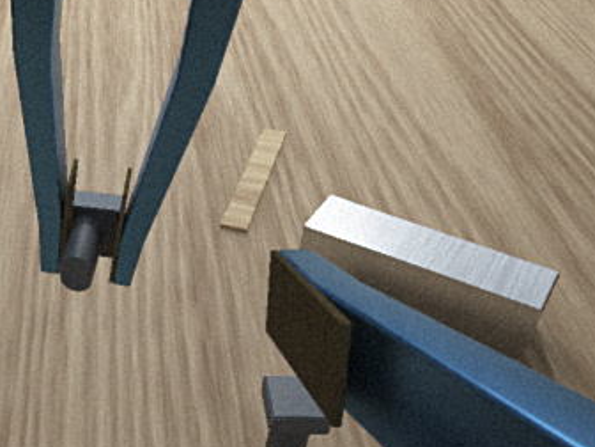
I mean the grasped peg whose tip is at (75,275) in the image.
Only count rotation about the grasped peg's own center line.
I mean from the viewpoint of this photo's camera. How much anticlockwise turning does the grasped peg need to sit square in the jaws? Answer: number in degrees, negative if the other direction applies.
-7
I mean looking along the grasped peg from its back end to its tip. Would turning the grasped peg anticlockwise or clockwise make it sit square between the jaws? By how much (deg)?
Anticlockwise, 7 deg
